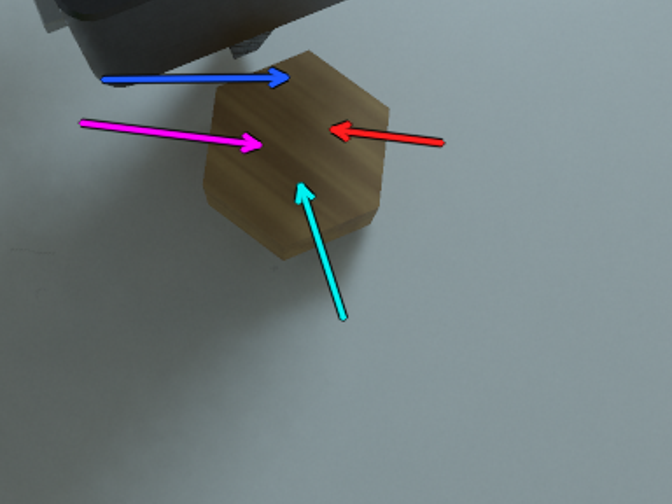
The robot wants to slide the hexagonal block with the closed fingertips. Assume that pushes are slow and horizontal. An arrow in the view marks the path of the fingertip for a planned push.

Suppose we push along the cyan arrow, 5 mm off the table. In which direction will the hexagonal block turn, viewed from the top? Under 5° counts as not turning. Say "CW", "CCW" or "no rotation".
no rotation
